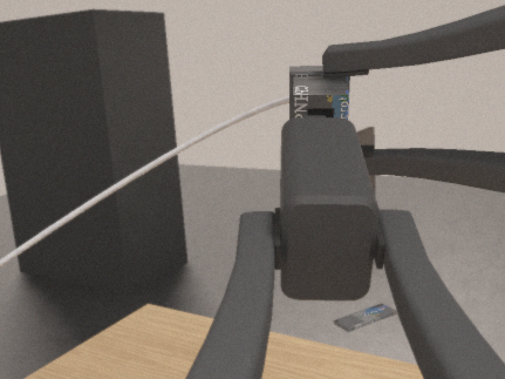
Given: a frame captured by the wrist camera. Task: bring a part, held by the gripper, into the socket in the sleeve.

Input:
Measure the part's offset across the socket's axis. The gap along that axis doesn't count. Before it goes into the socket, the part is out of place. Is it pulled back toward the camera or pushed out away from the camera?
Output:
Pulled back
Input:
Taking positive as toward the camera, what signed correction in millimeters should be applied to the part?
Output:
-2.6 mm
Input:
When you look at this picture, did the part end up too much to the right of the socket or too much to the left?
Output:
left
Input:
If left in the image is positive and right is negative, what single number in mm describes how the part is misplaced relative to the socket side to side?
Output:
+2.1 mm
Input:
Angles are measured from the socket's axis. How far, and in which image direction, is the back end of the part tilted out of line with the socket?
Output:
3° to the right
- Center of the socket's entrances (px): (320, 132)
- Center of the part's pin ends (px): (313, 137)
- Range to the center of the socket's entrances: 17.5 cm
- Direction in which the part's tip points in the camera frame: [0.04, -0.50, 0.87]
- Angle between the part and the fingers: 0°
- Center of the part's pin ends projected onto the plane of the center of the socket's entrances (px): (312, 125)
